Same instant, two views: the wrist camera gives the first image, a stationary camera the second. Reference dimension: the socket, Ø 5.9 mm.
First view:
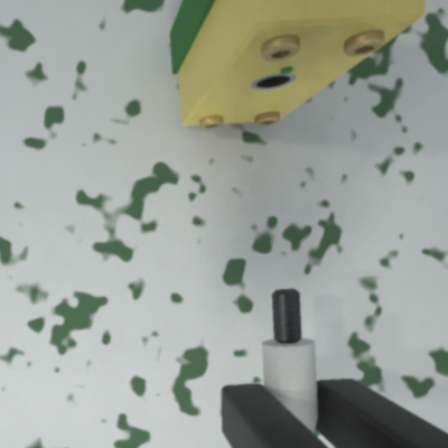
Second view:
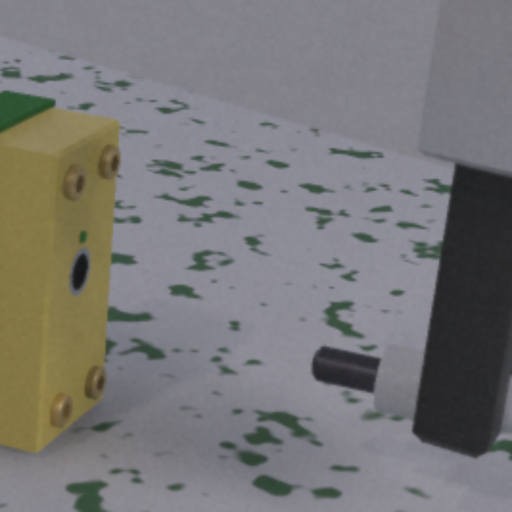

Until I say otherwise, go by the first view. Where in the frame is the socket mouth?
(273, 81)
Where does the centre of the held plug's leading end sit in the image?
(285, 289)
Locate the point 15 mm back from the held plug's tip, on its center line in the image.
(288, 361)
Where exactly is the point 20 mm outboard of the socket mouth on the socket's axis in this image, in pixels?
(278, 194)
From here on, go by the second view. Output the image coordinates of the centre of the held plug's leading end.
(315, 362)
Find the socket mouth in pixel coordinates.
(79, 271)
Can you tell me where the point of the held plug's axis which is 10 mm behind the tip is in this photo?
(378, 376)
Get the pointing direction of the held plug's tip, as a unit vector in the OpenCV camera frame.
[-0.92, -0.17, 0.36]
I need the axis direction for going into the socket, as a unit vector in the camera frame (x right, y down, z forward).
[-0.92, -0.17, 0.36]
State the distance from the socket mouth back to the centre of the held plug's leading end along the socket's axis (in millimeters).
38.5
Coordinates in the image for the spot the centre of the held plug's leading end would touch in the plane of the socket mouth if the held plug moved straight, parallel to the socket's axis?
(87, 311)
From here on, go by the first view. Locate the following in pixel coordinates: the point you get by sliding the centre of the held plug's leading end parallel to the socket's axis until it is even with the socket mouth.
(276, 95)
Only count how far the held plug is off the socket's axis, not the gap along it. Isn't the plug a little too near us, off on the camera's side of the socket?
No
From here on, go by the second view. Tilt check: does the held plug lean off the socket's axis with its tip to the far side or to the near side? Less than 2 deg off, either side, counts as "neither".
neither
